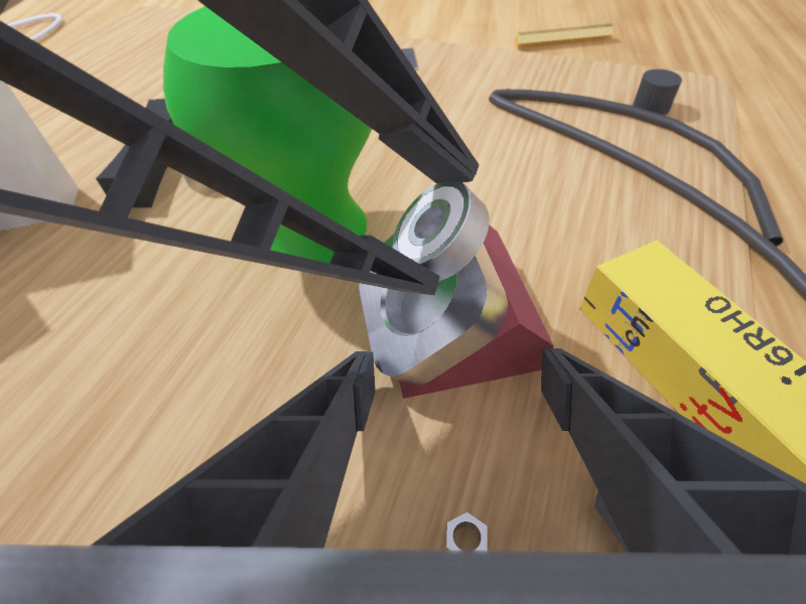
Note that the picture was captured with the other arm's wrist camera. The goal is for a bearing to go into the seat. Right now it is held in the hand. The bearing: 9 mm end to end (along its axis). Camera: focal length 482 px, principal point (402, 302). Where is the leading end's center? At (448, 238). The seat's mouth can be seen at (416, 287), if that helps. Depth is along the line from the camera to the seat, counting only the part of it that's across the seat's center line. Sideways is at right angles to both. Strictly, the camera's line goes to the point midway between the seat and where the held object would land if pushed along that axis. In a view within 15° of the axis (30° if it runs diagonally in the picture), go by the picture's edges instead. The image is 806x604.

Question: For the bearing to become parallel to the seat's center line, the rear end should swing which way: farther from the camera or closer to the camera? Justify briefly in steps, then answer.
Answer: If it were straight, the bearing would be seen about 49° from end-on
It's seen about 54° from end-on
Its rear end leans 54 - 49 = 5° farther from the camera, so its leading end points closer to the camera
=> closer
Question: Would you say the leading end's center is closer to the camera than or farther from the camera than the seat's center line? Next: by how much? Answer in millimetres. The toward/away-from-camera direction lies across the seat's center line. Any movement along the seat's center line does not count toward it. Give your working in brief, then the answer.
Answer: Leading end at (448, 238), seat at (416, 287)
Gap along the axis ≈ 3.7 mm
Pushed straight in, it lands at (456, 244)
Its miss has a component of 9.0 px closer to the camera
Scale that way ≈ 2.27 px/mm
Offset = 9.0 / 2.27 = 4.0 mm
=> closer, 4.0 mm
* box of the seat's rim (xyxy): [382, 245, 454, 332]
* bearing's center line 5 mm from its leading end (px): (437, 229)
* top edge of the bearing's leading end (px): (477, 199)
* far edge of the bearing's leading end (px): (424, 226)
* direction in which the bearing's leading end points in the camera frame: [0.67, 0.44, 0.60]
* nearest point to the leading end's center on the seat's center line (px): (408, 283)
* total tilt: 6°
